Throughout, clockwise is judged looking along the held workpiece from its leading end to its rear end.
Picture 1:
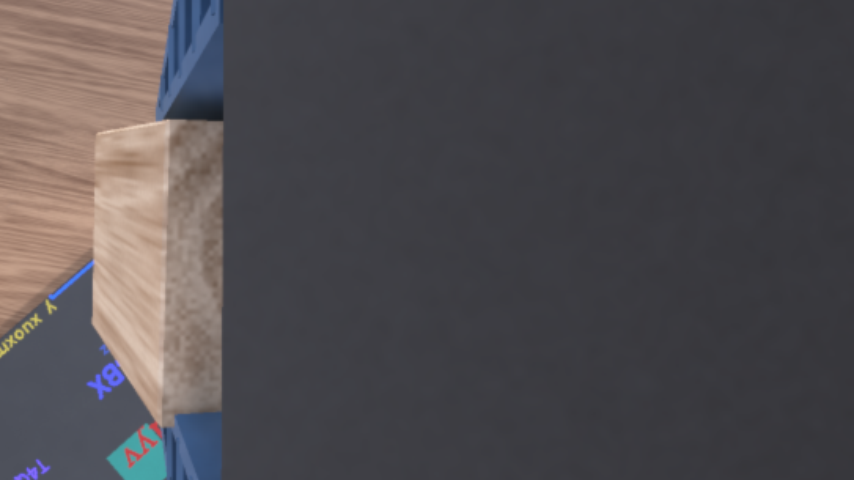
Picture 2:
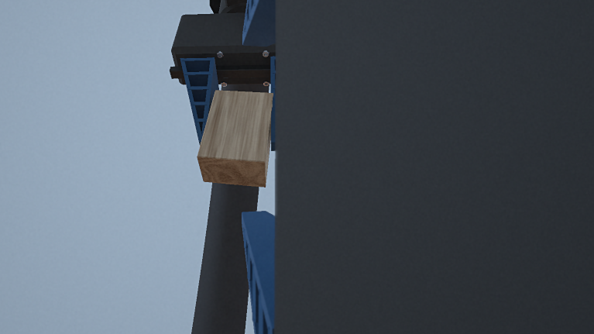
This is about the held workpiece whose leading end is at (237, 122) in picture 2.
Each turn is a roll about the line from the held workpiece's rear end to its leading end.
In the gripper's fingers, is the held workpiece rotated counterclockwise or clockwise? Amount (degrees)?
5° clockwise
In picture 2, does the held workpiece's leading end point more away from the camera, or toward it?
toward
